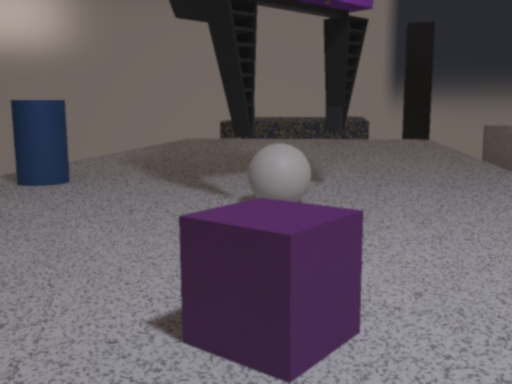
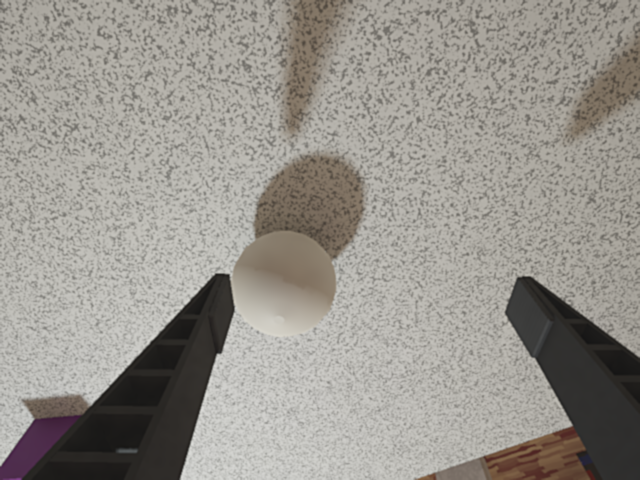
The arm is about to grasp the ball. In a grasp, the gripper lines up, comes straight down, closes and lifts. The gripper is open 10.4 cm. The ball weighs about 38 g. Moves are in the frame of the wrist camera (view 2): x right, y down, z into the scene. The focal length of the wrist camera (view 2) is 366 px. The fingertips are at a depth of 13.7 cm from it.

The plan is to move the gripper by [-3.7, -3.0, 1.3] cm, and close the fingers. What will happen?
The fingers miss it, and close on air.
